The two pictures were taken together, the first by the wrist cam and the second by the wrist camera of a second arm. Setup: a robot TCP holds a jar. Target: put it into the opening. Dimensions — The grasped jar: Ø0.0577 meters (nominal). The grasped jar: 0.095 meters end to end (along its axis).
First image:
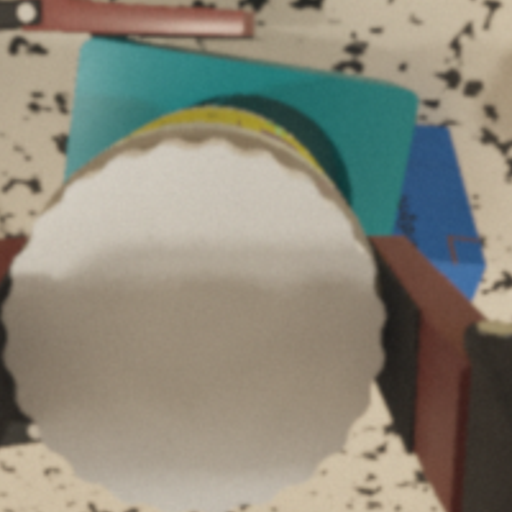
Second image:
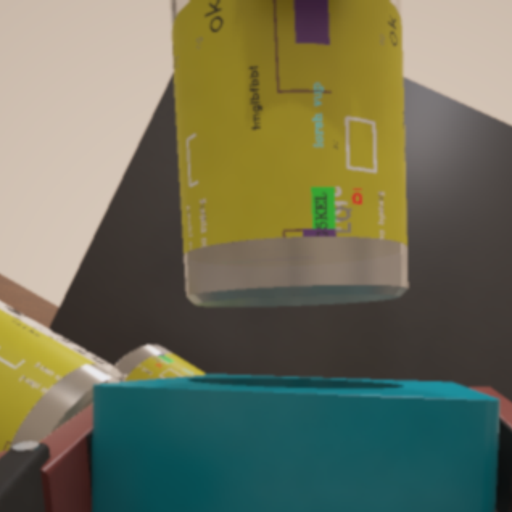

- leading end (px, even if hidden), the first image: (212, 226)
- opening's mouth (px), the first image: (239, 207)
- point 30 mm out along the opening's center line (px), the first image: (244, 235)
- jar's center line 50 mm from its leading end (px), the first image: (204, 270)
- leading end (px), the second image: (297, 301)
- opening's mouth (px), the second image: (296, 382)
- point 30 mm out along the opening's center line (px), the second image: (299, 274)
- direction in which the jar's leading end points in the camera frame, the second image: [0.04, 0.99, 0.10]
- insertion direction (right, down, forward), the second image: [-0.03, 1.00, 0.05]
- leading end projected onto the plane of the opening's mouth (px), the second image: (295, 383)
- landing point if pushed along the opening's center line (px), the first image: (211, 207)
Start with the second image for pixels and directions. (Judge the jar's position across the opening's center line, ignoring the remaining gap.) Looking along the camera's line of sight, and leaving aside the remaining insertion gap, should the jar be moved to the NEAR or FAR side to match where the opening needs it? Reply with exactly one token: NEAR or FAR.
FAR
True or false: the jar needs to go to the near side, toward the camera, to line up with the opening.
False
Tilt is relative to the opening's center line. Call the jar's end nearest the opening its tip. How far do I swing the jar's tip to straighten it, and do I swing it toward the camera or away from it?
3°, toward the camera
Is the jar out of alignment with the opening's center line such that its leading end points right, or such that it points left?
right
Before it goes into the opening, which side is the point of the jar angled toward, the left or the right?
It's angled toward the right.
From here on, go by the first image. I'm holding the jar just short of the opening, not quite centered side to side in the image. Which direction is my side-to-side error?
Leftward.
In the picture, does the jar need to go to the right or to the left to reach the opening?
It needs to go to the right.
